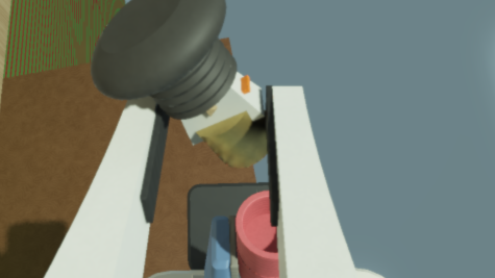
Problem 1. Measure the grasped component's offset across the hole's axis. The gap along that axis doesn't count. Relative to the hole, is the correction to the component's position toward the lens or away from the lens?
Away from the lens

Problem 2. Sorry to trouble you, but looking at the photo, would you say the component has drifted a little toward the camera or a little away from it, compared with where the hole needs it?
toward

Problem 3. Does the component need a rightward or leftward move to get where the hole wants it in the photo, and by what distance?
Rightward, 6.3 mm

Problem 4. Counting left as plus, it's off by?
6.3 mm

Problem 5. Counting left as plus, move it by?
-6.3 mm

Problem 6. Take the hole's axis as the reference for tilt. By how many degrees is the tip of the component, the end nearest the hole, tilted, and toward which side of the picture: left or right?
28.9° to the right

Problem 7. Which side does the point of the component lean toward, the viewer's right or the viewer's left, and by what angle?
The viewer's right, 28.9°

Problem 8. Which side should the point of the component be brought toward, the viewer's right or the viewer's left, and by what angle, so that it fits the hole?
The viewer's left, 28.9°
